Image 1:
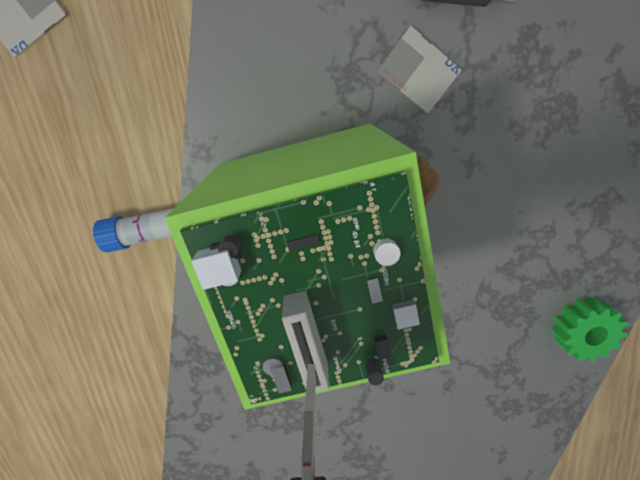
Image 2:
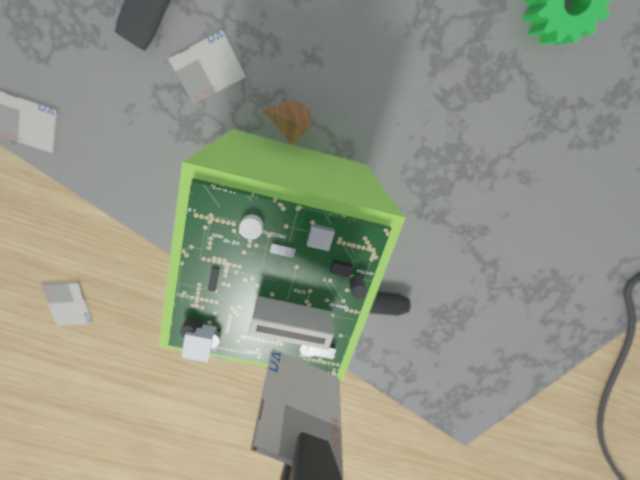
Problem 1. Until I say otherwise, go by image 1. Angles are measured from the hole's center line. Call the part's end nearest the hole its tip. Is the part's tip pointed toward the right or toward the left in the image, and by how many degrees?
Toward the right, 2.7°
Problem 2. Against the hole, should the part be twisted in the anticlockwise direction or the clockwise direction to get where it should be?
anticlockwise
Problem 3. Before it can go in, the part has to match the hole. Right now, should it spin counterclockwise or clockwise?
counterclockwise
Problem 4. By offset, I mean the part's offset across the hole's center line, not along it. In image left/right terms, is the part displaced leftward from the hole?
No
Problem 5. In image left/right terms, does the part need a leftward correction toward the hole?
Yes
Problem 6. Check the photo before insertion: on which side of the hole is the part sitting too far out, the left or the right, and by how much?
The right, 1 mm
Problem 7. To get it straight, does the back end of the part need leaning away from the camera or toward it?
Away from the camera
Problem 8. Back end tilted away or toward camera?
toward
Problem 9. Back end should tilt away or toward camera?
away
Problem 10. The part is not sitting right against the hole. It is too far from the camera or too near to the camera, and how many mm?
Too far from the camera, by 5 mm.
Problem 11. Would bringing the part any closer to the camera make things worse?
No
